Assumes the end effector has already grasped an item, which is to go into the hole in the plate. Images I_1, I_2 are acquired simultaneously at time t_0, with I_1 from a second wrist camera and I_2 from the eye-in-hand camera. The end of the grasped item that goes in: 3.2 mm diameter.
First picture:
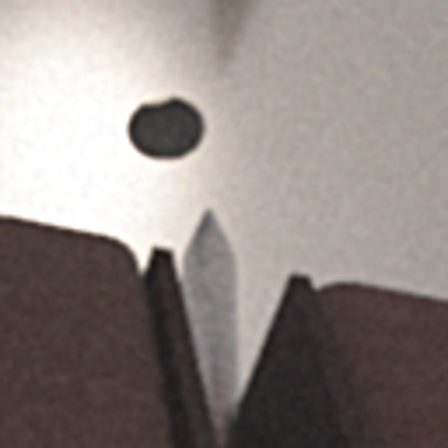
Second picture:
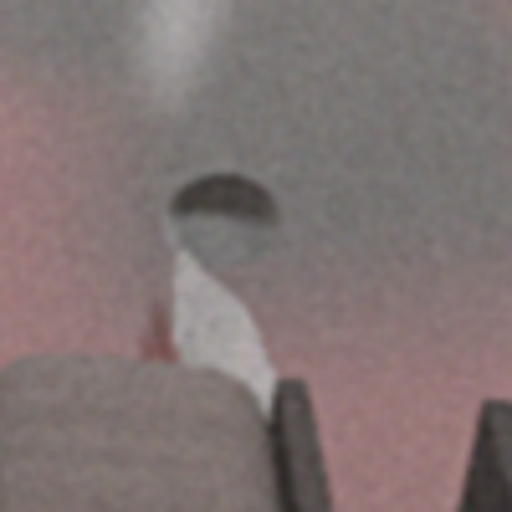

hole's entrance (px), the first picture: [165, 129]
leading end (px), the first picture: [209, 210]
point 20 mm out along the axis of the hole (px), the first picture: [221, 344]
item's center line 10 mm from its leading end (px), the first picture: [210, 317]
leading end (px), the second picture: [181, 255]
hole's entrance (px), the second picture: [222, 221]
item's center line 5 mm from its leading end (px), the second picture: [211, 329]
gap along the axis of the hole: 5.4 mm
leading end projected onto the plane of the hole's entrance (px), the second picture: [172, 181]
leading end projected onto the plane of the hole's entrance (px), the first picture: [194, 160]
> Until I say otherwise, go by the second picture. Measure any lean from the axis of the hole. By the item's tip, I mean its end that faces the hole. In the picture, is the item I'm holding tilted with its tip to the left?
Yes
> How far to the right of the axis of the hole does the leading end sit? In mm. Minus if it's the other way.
-2.0
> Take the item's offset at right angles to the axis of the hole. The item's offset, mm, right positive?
-2.0 mm
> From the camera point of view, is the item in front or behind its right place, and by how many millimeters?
In front, 2.5 mm
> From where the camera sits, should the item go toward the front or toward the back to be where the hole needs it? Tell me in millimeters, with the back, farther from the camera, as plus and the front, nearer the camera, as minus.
+2.5 mm
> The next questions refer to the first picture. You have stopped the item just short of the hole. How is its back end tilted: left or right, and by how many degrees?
Left, 9°
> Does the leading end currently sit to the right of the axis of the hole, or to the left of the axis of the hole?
right
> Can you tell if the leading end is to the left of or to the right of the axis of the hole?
right
